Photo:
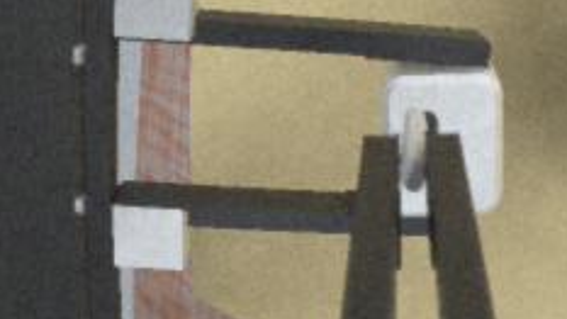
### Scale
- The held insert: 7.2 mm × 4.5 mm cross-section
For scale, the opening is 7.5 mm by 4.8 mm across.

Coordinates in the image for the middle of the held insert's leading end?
(415, 123)
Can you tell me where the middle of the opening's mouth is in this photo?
(428, 127)
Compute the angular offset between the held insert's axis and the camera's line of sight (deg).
19.4°
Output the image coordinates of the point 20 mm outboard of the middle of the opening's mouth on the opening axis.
(431, 160)
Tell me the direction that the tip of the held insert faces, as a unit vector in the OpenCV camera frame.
[0.02, -0.30, 0.95]
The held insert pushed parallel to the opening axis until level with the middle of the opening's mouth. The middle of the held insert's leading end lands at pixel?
(414, 107)
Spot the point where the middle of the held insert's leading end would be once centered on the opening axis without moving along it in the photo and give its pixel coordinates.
(429, 144)
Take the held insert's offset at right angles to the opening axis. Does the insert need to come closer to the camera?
No.
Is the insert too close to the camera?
Yes.
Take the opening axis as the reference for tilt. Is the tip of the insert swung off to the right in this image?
Yes.
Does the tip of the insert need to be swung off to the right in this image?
No.
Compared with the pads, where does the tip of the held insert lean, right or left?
right
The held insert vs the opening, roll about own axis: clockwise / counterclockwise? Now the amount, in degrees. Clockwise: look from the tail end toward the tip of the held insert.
counterclockwise, 8.2°
